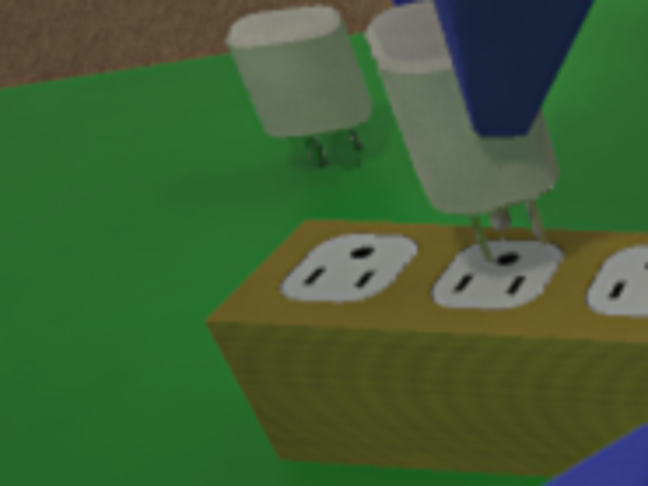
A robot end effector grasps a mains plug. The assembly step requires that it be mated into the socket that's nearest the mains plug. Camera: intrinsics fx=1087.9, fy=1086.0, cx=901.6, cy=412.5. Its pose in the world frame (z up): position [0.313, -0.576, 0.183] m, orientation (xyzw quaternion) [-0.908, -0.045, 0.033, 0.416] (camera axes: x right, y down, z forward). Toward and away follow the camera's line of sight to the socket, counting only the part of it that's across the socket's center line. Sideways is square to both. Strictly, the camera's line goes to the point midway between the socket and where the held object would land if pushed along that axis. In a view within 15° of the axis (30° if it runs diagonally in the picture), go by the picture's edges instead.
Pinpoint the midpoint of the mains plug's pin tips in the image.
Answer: x=509, y=237
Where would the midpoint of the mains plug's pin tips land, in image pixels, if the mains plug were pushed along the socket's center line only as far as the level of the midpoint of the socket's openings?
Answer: x=515, y=260
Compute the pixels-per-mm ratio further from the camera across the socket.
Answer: 2.2
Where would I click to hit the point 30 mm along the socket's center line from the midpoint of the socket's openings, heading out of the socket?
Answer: x=461, y=156
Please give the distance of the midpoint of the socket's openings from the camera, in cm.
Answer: 27.7 cm
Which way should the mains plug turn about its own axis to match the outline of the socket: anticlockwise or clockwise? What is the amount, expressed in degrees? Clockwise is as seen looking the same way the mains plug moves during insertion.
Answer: 35.8 degrees clockwise
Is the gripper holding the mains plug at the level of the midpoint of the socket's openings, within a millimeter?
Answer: No
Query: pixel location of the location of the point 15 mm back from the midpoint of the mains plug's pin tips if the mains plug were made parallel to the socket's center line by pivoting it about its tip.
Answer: x=492, y=180
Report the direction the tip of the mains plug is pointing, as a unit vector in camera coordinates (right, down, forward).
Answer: [0.03, 0.73, 0.68]
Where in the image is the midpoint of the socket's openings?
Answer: x=498, y=272
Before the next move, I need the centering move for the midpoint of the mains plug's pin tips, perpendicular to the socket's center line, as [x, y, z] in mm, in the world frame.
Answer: [-2.2, -5.5, 0.0]
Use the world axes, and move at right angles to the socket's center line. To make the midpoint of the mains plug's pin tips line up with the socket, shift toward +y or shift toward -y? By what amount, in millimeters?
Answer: 5.5 mm -y
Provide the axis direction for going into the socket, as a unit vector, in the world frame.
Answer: [0.00, 0.00, -1.00]
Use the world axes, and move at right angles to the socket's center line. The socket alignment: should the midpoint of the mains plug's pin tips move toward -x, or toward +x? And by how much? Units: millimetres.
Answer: 2.2 mm -x
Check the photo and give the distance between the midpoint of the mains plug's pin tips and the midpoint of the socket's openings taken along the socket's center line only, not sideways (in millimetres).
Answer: 6.3
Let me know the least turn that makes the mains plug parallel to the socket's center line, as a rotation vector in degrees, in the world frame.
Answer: [-2, 0, 0]
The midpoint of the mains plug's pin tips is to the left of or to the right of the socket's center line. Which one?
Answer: Right
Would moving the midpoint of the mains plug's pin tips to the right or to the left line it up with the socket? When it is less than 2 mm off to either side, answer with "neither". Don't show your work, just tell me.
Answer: Left
